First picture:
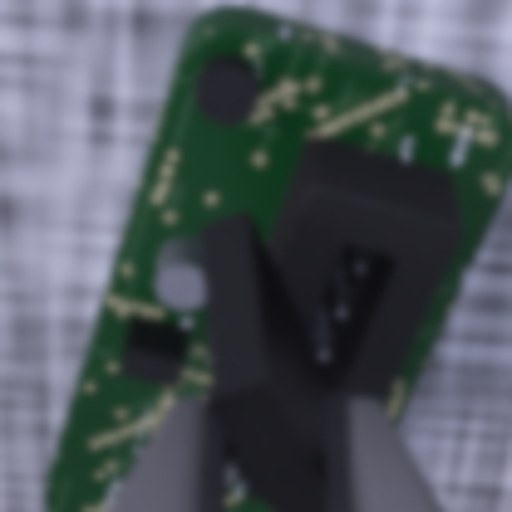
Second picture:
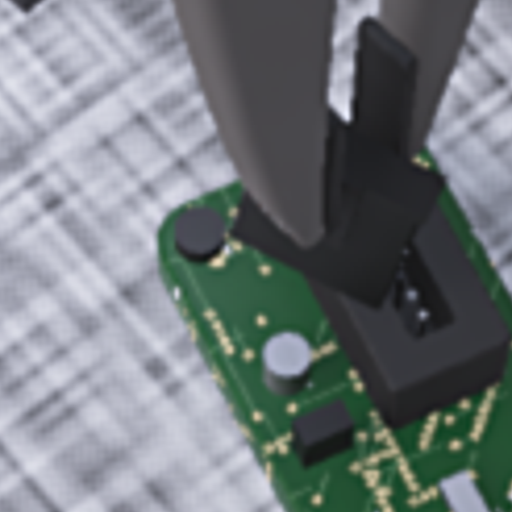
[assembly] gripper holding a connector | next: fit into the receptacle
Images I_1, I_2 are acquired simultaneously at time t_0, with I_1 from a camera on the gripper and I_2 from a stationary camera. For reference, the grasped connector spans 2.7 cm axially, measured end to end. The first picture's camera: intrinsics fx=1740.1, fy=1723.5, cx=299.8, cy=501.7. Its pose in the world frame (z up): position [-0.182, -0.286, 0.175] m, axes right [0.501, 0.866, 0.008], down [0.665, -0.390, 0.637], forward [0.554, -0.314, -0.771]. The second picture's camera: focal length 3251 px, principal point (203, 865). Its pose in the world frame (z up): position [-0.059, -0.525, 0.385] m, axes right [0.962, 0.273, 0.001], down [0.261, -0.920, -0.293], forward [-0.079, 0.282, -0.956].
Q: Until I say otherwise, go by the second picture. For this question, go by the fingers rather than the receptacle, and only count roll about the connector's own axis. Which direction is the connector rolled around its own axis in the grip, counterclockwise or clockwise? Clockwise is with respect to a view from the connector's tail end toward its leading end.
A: counterclockwise
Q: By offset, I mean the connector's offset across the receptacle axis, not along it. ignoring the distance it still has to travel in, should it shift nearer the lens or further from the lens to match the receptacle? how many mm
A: further from the lens, 1.9 mm
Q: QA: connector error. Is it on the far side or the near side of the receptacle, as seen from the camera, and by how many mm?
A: Near side, 1.9 mm
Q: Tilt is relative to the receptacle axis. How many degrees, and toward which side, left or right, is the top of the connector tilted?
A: 8 degrees, right
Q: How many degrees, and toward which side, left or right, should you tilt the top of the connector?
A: 8 degrees, left
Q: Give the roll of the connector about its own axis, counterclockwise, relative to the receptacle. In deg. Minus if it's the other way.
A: 39
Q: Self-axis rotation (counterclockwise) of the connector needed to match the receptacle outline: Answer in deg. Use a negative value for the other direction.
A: -39
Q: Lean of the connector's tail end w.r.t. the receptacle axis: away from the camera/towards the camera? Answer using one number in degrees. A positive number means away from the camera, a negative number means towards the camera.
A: -1
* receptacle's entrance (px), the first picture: (337, 331)
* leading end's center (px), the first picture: (260, 290)
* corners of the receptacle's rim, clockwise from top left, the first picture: (343, 241), (399, 257), (331, 415), (278, 401)
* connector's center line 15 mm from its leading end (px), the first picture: (271, 386)
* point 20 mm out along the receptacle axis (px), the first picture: (342, 443)
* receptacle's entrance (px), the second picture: (396, 260)
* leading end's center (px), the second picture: (311, 257)
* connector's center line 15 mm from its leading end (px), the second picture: (333, 201)
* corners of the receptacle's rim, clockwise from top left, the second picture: (335, 199), (379, 180), (457, 321), (413, 341)
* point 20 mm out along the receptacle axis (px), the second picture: (405, 181)
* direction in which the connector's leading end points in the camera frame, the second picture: [-0.14, 0.26, 0.95]
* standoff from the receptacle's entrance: 2.3 mm
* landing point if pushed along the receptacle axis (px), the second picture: (311, 265)
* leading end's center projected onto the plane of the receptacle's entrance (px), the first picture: (260, 278)
